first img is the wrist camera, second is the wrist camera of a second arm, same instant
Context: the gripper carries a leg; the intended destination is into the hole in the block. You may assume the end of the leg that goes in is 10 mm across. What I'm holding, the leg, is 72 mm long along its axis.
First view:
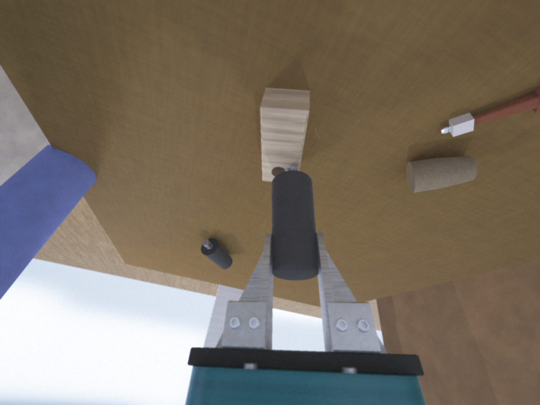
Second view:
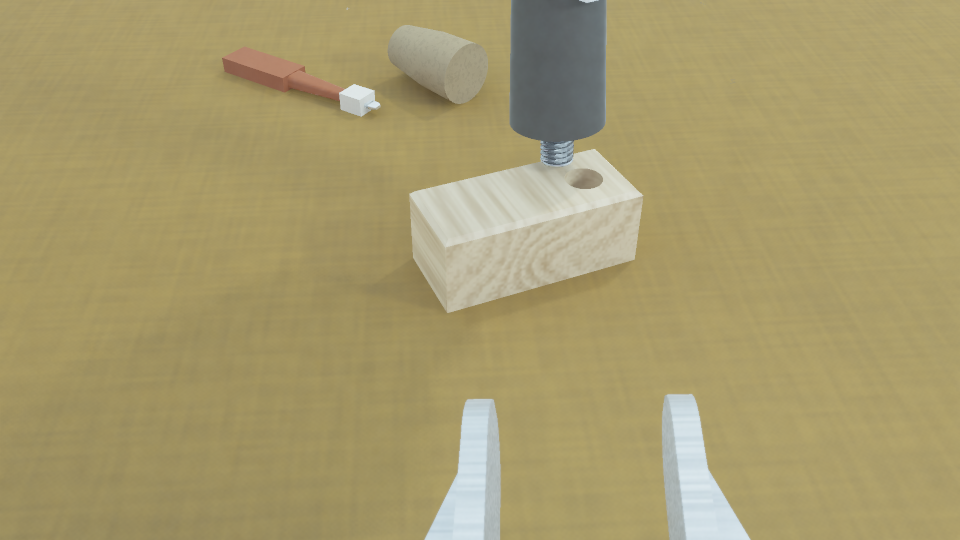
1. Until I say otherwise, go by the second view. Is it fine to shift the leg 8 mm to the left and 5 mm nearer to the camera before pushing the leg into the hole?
No. That move goes the wrong way. Tilt the leg's tail end 3° to the right and 4° nearer to the camera, pivoting on its tip. Shift the leg 8 mm to the right and 5 mm nearer to the camera. Then push it straight in.
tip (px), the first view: (291, 171)
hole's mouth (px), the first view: (278, 172)
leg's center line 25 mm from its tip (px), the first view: (292, 199)
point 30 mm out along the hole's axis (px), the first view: (274, 205)
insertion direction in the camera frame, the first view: [0.12, -0.80, 0.59]
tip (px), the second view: (556, 160)
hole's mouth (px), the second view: (583, 178)
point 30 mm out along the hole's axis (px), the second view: (591, 84)
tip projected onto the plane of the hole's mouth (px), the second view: (556, 166)
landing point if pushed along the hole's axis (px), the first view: (291, 169)
